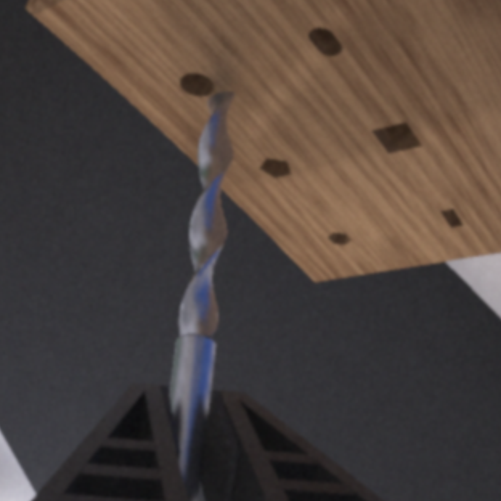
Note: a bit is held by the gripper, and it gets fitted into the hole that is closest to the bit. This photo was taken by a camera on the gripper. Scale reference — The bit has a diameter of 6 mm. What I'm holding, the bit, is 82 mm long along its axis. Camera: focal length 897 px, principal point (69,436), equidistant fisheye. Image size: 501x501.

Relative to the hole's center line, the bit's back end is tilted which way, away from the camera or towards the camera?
Away
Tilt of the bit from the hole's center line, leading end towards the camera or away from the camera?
Towards
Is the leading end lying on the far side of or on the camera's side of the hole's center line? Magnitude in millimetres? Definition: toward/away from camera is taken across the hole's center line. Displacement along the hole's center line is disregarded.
Far side, 0.2 mm
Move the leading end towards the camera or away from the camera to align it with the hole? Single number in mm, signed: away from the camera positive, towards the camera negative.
-0.2
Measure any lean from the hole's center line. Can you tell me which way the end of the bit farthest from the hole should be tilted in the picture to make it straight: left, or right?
Left
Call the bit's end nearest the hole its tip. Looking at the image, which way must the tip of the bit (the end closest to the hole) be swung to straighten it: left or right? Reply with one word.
right
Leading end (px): (221,97)
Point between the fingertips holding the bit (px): (183,430)
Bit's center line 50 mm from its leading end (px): (193,368)
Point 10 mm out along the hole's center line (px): (187,128)
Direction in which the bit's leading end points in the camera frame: [0.15, -0.96, 0.24]
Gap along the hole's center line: 1.5 mm
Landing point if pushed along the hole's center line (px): (222,91)
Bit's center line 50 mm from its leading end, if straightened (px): (166,355)
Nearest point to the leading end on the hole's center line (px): (195,91)
